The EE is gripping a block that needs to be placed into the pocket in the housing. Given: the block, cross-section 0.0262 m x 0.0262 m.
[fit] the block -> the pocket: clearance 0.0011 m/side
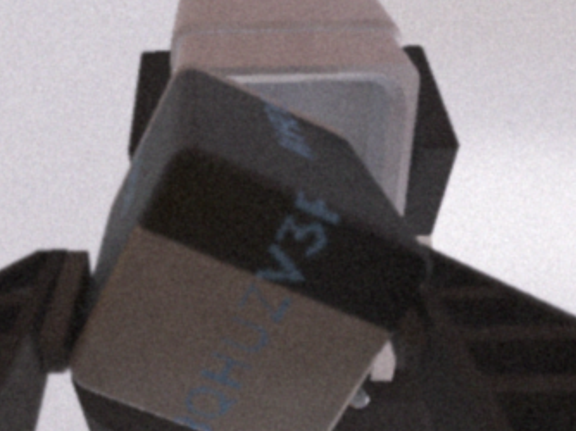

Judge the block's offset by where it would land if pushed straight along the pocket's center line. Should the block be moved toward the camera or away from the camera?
away from the camera
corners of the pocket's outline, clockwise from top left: [196, 89], [395, 85], [378, 247], [202, 250]
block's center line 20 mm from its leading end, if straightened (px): [228, 265]
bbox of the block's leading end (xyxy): [109, 60, 346, 280]
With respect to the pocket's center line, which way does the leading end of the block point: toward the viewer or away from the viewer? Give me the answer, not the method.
away
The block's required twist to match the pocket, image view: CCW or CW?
CCW
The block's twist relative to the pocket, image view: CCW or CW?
CW
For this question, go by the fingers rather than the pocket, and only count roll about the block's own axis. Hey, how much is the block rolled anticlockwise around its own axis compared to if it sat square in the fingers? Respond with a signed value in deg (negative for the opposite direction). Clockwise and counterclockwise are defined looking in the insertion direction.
-27
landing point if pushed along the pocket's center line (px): [226, 154]
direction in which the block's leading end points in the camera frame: [-0.04, -0.30, 0.95]
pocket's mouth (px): [293, 173]
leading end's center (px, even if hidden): [226, 176]
